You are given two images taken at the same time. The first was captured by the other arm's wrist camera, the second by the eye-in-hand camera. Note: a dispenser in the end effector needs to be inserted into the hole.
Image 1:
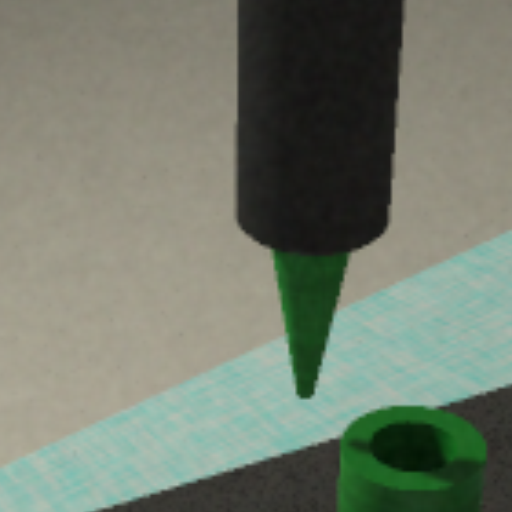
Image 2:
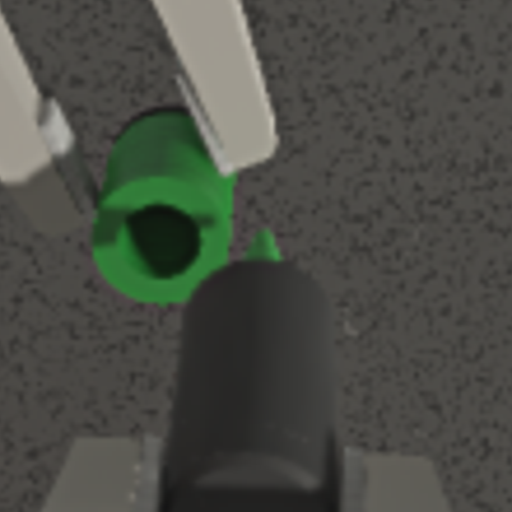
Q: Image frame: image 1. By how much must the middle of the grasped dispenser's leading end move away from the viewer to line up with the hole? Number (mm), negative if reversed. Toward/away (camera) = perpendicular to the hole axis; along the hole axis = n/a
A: -3
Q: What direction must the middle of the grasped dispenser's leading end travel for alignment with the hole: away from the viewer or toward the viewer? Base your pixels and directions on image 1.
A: toward
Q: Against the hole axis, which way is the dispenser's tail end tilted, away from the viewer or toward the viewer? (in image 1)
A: away
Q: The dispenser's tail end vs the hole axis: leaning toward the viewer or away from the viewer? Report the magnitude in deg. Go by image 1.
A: 2° away
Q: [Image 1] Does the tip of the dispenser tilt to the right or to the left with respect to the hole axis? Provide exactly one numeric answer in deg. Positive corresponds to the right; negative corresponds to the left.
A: -1
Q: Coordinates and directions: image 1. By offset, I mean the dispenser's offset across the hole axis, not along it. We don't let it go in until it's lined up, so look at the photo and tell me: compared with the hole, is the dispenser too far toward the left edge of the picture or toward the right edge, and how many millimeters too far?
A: Toward the left edge, 14 mm
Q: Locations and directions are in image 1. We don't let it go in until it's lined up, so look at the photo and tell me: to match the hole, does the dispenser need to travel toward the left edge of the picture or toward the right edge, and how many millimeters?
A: Toward the right edge, 14 mm
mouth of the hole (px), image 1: [413, 446]
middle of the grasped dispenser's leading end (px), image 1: [305, 394]
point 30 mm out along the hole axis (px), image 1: [426, 240]
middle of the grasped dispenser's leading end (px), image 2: [263, 236]
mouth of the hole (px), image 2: [160, 241]
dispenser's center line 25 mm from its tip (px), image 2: [258, 325]
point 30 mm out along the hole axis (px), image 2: [144, 339]
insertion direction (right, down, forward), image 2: [0.11, -0.42, 0.90]
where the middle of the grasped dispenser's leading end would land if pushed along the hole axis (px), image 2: [264, 220]
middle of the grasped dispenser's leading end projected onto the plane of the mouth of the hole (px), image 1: [304, 429]
